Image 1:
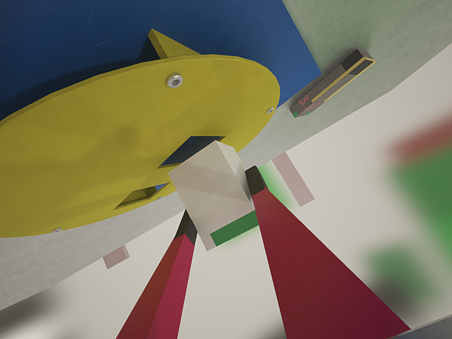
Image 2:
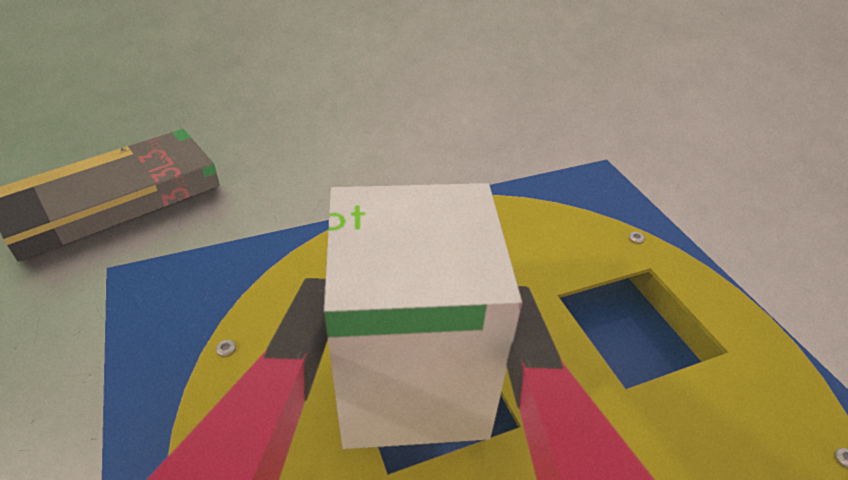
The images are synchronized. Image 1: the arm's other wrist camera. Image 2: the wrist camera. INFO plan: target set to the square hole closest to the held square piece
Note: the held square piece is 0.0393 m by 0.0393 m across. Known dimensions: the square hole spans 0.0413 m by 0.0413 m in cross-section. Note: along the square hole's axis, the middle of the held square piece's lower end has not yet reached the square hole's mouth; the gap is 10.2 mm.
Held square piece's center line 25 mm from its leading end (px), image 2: [413, 326]
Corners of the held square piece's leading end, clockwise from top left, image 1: [167, 172], [215, 140], [233, 147], [195, 172]
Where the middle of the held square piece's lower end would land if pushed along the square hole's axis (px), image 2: [411, 399]

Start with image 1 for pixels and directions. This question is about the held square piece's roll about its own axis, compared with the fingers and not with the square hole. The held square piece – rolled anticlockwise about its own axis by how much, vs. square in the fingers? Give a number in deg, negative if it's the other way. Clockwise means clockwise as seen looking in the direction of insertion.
+6
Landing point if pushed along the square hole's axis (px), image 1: [197, 147]
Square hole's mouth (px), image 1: [192, 151]
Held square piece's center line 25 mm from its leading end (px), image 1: [219, 189]

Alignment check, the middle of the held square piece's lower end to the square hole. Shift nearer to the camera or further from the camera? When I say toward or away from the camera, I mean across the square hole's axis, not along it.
Further

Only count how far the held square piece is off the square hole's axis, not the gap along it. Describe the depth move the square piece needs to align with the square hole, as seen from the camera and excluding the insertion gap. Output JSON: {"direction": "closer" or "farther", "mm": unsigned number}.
{"direction": "farther", "mm": 4.7}
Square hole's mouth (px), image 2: [430, 389]

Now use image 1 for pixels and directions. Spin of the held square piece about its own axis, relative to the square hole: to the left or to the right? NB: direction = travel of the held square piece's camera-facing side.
Right
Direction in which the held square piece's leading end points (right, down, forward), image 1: [-0.48, -0.86, 0.17]
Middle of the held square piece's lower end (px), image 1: [203, 158]
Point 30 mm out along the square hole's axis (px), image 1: [211, 186]

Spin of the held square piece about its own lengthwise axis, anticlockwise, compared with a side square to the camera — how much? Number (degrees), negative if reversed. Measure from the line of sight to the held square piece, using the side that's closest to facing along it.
+20
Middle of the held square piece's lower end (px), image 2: [411, 380]

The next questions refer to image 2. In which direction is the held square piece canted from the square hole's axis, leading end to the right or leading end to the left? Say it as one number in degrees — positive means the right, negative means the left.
0
